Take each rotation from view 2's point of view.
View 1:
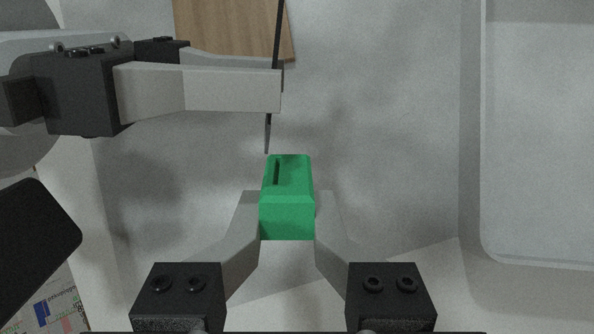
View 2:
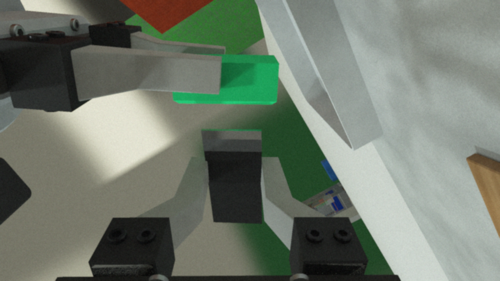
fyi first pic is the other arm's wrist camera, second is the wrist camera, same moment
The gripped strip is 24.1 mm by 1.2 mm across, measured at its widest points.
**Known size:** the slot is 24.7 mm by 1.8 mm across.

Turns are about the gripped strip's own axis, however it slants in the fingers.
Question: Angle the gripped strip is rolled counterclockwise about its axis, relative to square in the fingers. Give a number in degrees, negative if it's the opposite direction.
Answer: -5

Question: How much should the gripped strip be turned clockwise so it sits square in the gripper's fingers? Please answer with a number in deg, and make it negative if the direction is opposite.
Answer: -5
